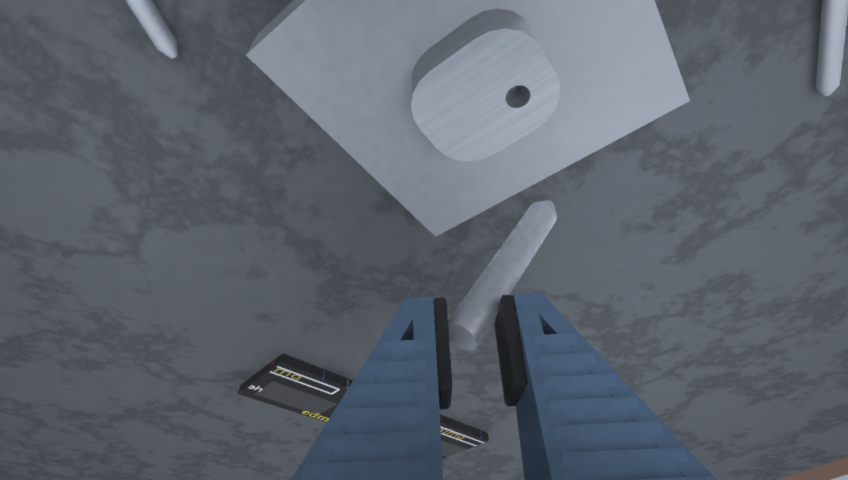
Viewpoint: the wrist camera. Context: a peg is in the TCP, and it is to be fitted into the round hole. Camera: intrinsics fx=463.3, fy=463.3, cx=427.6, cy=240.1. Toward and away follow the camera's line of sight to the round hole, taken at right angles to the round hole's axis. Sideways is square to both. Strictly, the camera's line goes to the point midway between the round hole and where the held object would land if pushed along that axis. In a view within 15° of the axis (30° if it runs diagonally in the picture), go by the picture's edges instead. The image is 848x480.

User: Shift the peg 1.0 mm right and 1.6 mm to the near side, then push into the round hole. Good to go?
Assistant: No. Swing the peg's back end 30° right and 16° to the far side, pivoting on its tip. Then make that move, and push it straight in.

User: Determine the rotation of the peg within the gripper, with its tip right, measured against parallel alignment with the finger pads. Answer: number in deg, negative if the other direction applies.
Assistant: 34

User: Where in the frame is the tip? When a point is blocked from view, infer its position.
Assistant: [548, 204]

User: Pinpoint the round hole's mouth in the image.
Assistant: [518, 96]

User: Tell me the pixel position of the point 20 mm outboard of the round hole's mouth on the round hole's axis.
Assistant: [532, 140]

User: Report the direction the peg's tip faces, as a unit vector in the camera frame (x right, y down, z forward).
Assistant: [0.53, -0.59, 0.61]

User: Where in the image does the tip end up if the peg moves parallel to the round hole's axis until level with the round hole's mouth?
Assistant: [516, 103]
